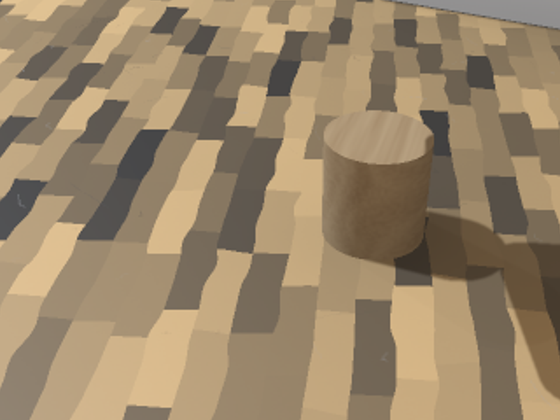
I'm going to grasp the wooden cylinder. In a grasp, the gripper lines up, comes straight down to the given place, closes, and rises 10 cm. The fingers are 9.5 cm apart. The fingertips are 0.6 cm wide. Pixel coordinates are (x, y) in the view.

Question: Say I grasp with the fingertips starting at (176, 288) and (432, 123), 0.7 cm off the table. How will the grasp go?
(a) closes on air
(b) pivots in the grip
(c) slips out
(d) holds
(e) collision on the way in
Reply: c
